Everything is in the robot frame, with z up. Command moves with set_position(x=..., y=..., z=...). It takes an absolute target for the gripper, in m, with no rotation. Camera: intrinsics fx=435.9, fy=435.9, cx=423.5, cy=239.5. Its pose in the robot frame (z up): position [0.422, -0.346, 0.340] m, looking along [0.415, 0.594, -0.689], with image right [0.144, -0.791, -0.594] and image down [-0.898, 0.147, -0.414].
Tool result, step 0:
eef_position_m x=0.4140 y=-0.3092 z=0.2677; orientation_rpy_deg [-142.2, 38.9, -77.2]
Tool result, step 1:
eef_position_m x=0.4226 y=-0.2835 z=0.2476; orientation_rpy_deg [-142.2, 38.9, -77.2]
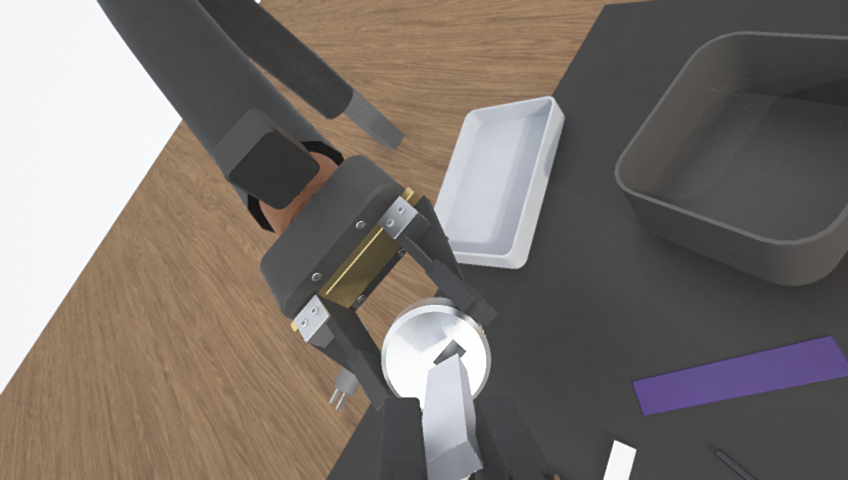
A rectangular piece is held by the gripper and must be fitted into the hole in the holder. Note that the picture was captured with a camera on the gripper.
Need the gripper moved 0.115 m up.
set_position(x=0.4226, y=-0.2835, z=0.3626)
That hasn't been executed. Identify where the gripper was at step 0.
x=0.4140 y=-0.3092 z=0.2677
